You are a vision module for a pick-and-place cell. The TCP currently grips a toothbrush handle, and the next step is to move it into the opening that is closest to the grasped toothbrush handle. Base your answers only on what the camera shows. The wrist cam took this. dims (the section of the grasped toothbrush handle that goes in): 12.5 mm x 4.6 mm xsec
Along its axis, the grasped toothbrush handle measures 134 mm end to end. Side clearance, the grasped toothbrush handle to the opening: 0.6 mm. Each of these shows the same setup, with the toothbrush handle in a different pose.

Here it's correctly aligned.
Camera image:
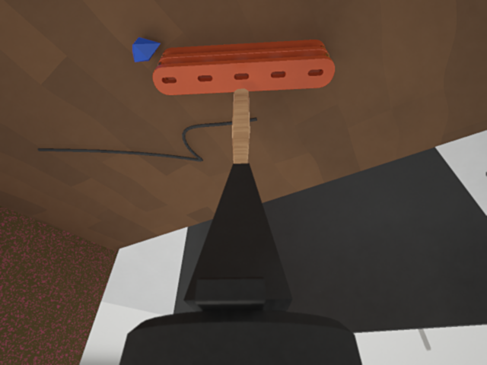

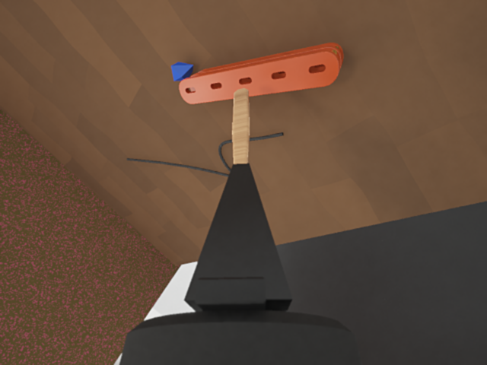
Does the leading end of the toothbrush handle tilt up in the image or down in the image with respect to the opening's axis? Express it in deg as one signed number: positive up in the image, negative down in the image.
11
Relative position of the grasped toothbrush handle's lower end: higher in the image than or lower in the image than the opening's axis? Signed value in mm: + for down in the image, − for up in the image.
-2.4

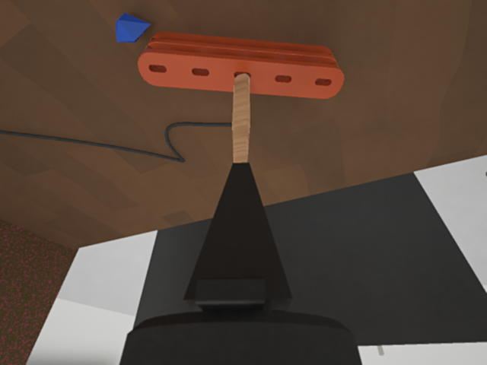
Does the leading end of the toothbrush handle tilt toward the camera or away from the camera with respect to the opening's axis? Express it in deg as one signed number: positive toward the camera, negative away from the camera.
7
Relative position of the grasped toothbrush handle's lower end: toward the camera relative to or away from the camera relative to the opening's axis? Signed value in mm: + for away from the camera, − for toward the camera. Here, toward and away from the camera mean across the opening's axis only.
-0.1

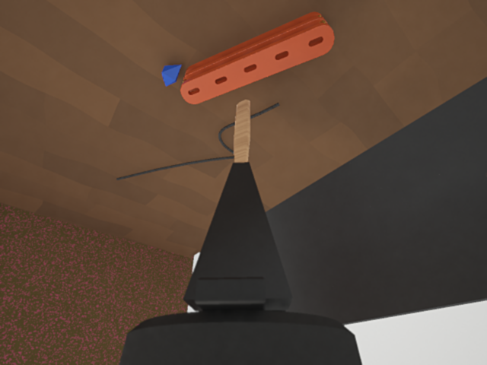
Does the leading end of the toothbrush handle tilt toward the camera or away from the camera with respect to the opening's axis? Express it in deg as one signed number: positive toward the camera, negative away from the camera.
-5
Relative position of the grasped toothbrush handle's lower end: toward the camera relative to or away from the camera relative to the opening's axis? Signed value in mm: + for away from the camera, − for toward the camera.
3.0

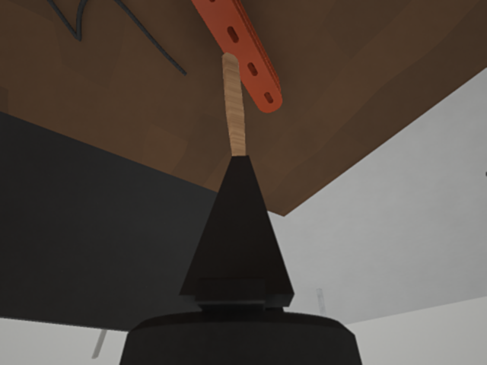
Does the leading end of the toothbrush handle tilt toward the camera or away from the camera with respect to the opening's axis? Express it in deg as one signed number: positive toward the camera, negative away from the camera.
15
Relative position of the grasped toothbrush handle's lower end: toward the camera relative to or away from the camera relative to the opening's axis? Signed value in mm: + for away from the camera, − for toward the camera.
1.6

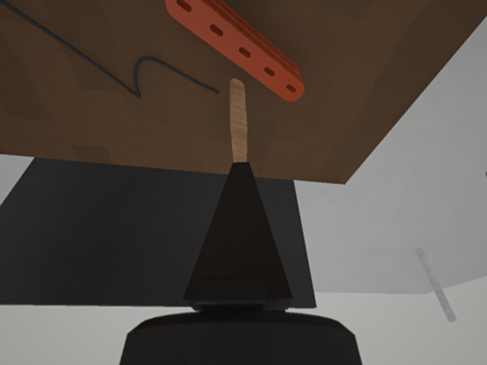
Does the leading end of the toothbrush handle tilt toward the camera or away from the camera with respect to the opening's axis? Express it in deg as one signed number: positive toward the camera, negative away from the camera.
3
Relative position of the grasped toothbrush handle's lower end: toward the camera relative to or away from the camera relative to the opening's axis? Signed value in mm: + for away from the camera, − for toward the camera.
-7.1

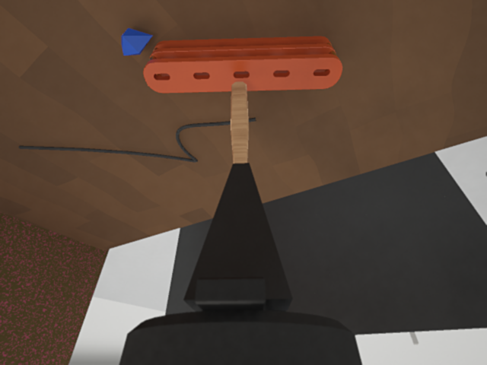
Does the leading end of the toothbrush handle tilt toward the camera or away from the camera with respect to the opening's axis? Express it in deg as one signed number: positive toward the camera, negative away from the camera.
2
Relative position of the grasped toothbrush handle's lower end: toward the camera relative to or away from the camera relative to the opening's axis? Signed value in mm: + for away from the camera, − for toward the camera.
3.1

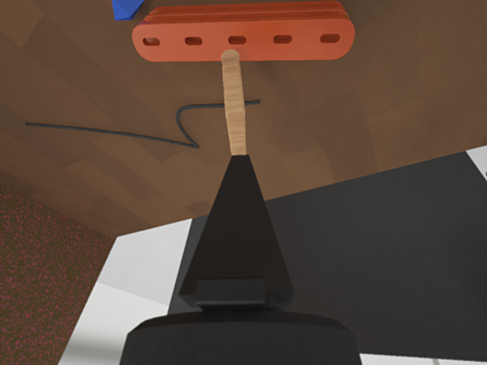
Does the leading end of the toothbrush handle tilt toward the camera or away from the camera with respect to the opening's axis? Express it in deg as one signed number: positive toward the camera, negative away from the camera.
12
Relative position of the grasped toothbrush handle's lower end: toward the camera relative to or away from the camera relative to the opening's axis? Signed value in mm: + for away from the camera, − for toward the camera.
4.9
